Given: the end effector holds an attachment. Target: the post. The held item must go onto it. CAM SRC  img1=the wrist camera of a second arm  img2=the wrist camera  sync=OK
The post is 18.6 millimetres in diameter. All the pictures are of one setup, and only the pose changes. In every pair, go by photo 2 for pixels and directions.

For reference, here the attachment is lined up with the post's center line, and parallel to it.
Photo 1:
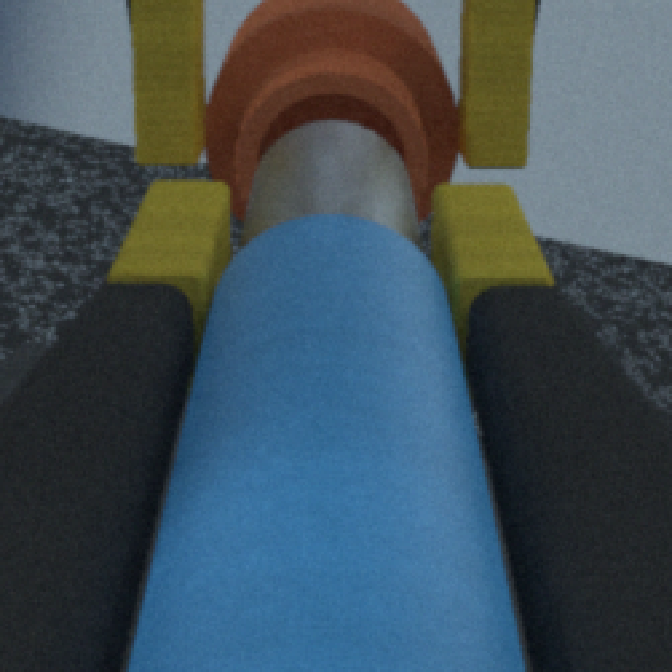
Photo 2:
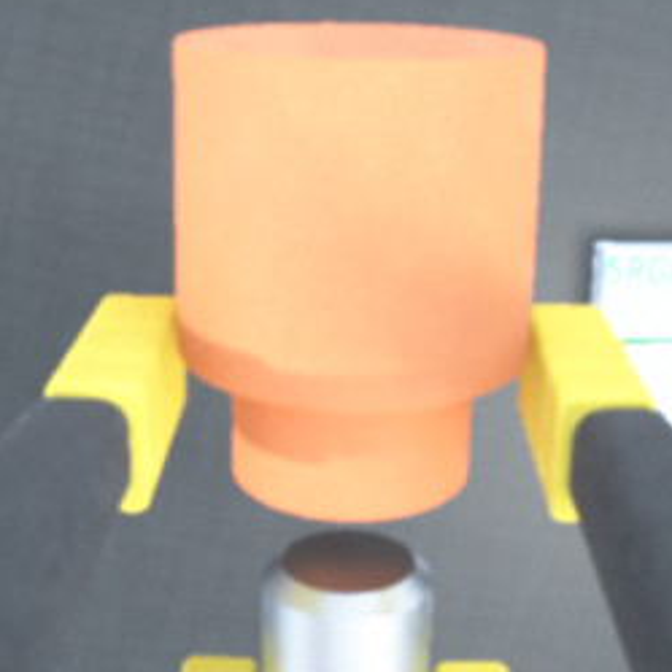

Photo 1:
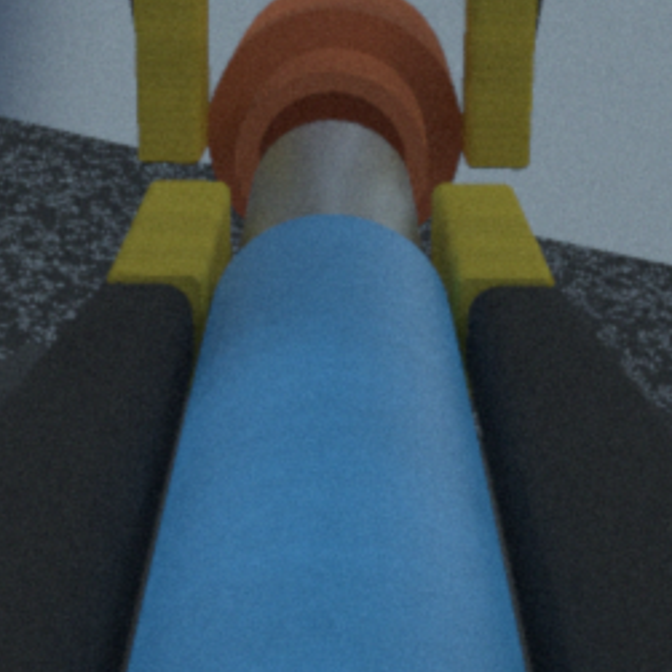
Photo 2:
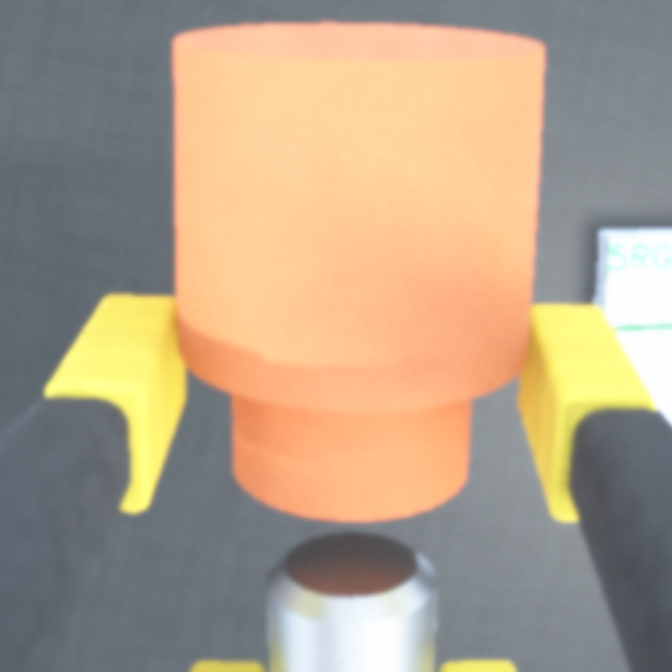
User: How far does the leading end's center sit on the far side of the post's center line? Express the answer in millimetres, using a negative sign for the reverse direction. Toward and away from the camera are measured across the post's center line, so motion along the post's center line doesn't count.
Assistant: -0.1
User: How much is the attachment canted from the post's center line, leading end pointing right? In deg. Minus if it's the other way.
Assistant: -2
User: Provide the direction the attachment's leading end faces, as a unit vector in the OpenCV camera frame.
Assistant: [-0.02, 0.97, 0.24]

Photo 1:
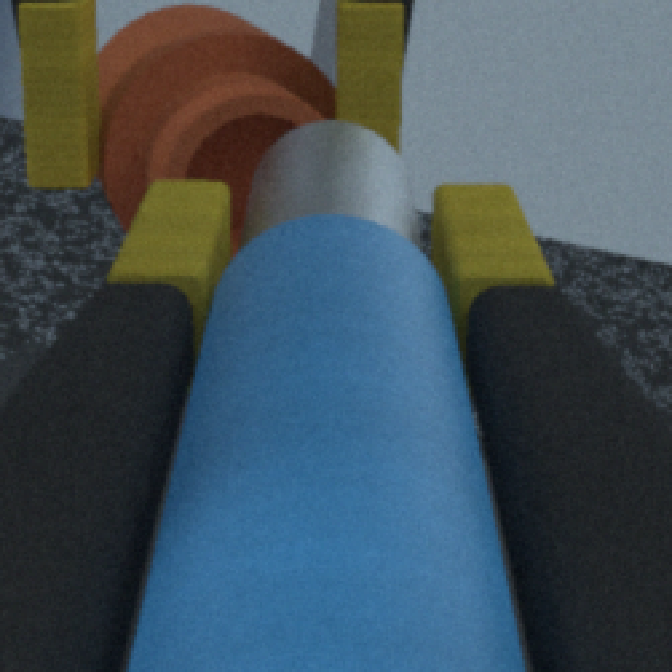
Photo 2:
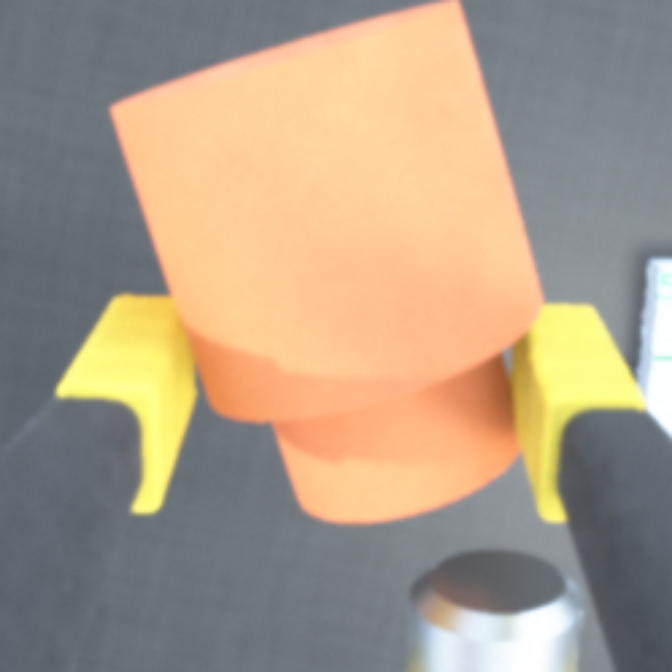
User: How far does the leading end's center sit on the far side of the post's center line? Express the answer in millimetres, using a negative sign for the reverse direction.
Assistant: 2.2
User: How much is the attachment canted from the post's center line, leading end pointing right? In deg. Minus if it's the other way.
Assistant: 18
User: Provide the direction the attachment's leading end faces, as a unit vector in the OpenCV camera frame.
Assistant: [0.29, 0.94, 0.18]

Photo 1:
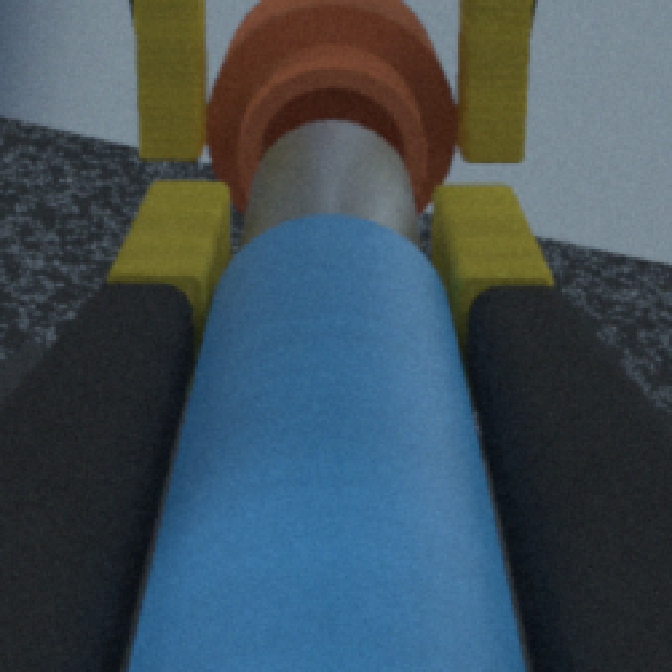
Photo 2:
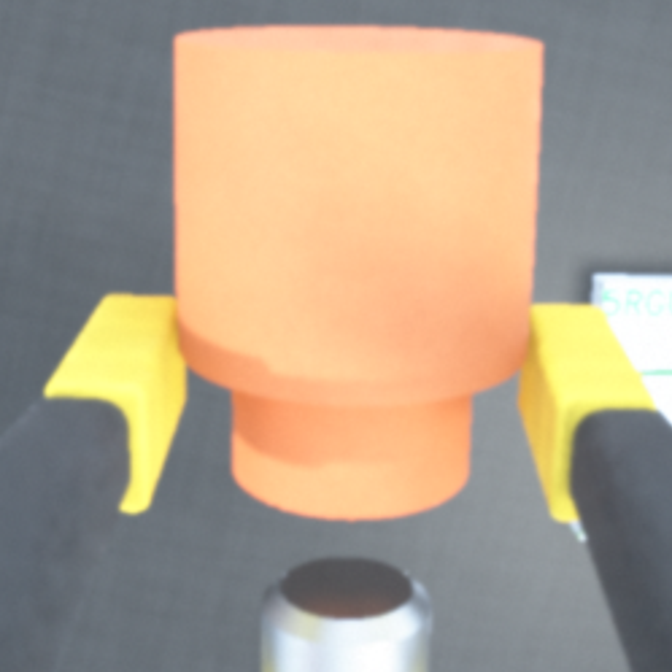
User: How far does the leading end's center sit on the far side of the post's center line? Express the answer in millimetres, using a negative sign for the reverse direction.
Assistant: 0.0
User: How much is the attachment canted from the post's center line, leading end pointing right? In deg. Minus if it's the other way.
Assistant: 0
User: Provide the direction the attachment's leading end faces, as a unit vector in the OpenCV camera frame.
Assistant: [-0.02, 0.98, 0.21]

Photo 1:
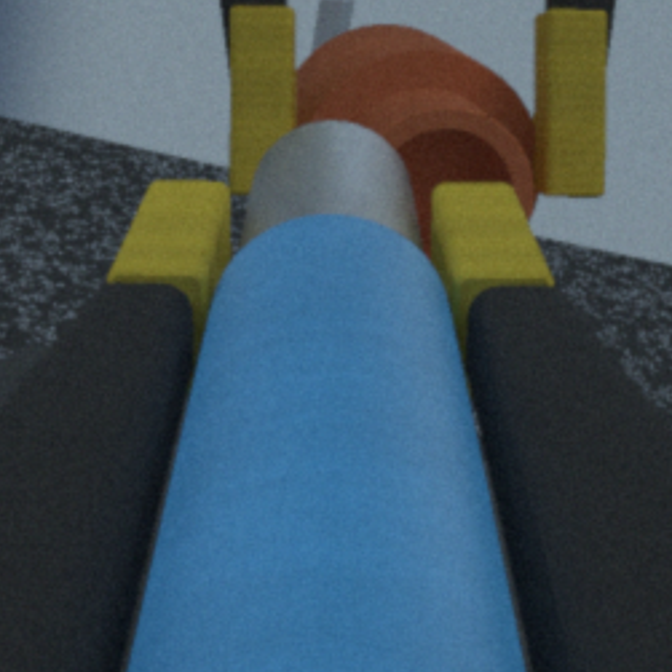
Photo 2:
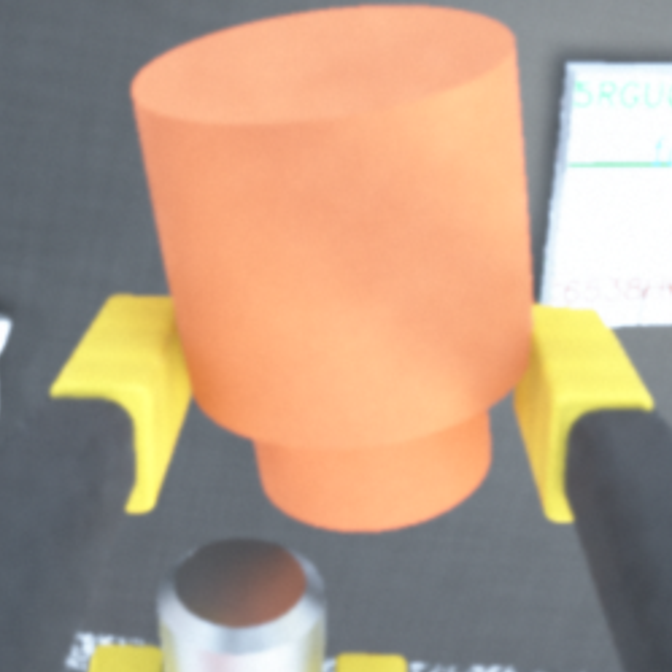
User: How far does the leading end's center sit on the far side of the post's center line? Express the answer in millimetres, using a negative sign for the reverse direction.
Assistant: 4.5
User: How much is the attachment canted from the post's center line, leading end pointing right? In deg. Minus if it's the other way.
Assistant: 8
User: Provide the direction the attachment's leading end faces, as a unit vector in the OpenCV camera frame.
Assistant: [0.12, 0.91, 0.40]

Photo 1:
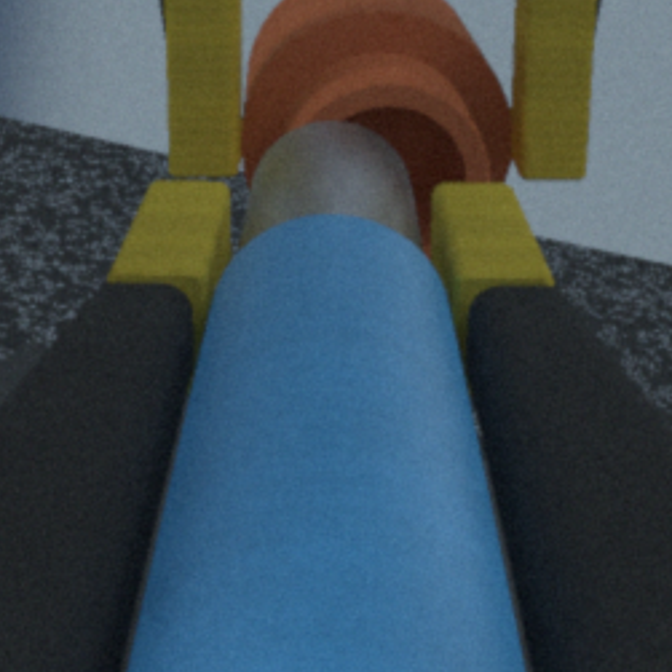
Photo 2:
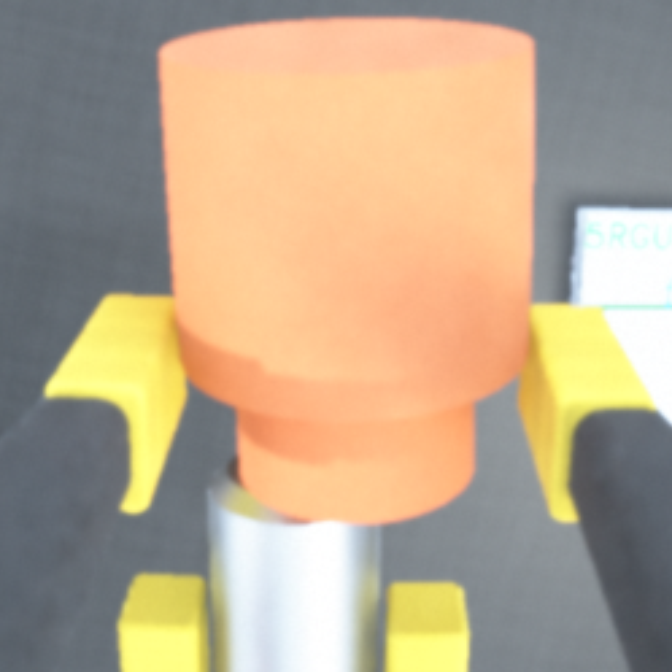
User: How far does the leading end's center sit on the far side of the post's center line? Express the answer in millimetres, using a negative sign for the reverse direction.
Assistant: -1.2
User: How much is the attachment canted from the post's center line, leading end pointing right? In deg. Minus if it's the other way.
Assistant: 3
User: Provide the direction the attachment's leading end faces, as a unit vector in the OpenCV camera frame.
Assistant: [0.02, 0.96, 0.29]
